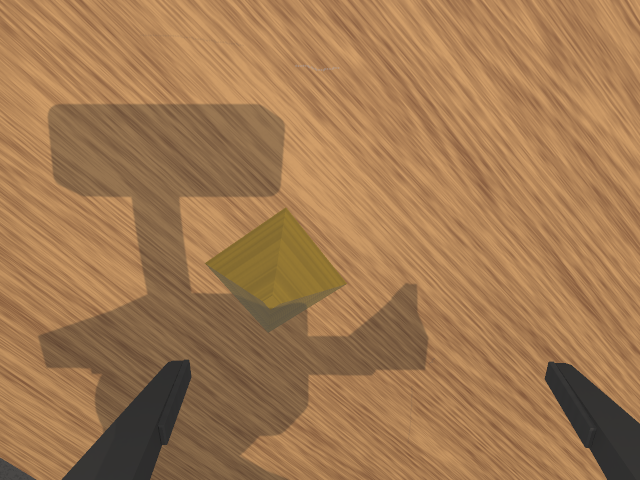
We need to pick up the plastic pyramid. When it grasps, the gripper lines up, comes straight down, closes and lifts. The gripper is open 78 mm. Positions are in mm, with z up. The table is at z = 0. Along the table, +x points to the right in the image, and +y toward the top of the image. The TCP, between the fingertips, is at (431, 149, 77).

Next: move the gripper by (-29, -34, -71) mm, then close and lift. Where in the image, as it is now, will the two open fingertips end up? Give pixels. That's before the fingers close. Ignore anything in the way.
(167, 319) and (376, 320)

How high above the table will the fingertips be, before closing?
6 mm

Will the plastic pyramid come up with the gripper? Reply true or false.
false

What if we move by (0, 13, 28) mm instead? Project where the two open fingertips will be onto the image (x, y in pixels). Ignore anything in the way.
(141, 415) and (629, 418)
